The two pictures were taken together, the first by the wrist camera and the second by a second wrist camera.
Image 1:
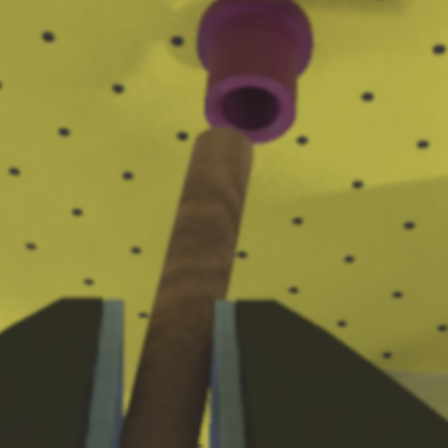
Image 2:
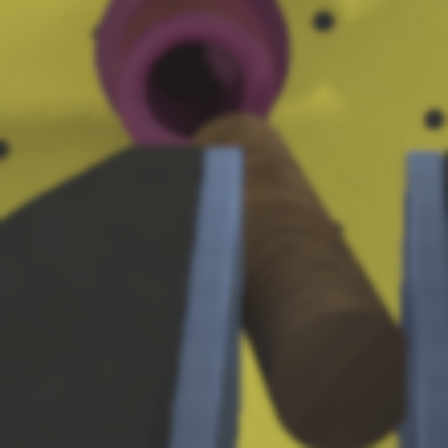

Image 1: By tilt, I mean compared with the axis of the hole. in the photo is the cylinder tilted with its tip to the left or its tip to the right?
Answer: right
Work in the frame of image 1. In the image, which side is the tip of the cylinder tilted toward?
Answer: Right
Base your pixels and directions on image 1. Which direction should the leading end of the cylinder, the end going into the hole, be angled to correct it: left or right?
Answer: left
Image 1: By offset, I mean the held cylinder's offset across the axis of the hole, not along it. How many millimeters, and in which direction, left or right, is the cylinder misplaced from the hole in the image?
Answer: 2.8 mm, left
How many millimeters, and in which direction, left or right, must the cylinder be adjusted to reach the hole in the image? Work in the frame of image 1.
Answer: 2.8 mm, right
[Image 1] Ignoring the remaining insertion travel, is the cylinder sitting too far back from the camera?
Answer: No.
